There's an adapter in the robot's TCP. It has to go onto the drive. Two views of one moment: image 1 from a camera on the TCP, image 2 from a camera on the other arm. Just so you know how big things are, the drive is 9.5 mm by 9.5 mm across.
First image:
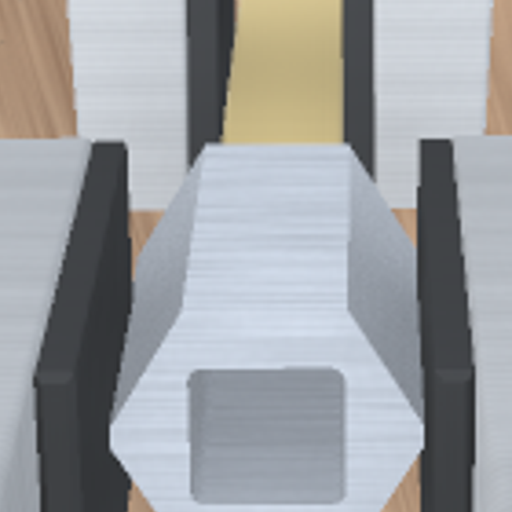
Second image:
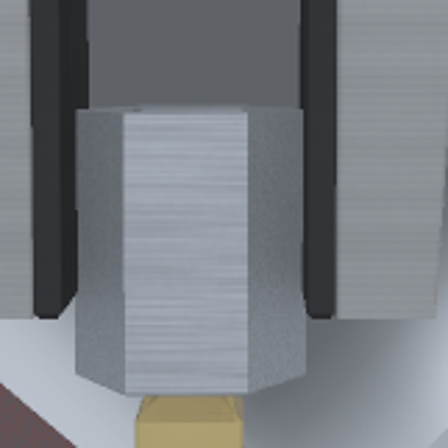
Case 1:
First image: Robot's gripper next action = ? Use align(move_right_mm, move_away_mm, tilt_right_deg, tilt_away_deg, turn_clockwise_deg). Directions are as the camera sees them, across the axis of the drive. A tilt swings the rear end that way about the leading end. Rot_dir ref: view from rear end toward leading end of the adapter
align(0.0, 0.0, 0, 0, 0)
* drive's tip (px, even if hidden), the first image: (279, 246)
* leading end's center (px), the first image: (279, 253)
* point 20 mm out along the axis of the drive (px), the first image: (270, 394)
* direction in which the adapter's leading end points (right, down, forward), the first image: [-0.01, -0.30, 0.95]
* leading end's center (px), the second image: (190, 376)
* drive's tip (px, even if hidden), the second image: (190, 388)
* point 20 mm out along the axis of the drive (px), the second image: (190, 164)
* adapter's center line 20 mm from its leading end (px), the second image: (190, 152)
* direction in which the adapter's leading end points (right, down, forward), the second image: [0.00, 1.00, 0.09]
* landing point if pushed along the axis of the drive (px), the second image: (190, 388)
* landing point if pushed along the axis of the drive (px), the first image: (279, 246)
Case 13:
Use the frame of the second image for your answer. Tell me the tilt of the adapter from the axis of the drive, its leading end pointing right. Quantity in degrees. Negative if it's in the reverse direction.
0.0
